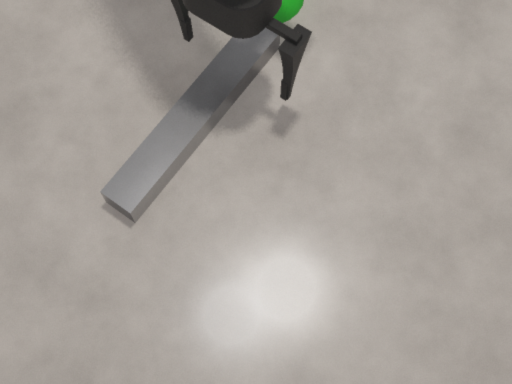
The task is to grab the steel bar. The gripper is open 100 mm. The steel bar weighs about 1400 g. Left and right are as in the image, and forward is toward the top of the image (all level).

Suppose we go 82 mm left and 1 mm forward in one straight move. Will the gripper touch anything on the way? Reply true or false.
true
